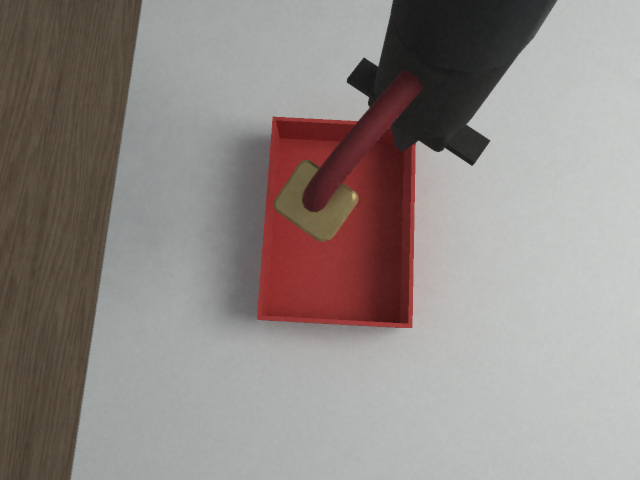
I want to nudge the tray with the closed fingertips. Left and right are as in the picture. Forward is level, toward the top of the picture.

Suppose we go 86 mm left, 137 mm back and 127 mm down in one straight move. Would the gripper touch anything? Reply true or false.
true
